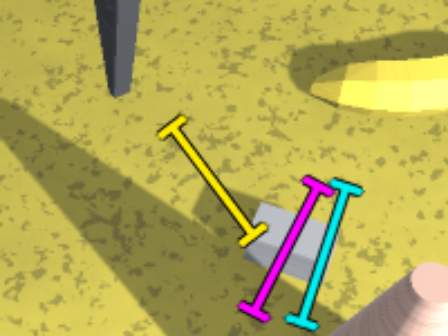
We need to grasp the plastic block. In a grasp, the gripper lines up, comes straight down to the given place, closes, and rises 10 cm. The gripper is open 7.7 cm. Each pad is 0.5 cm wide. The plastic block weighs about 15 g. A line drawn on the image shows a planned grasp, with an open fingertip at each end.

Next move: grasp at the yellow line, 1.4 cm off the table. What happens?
A finger hits the plastic block on the way in.
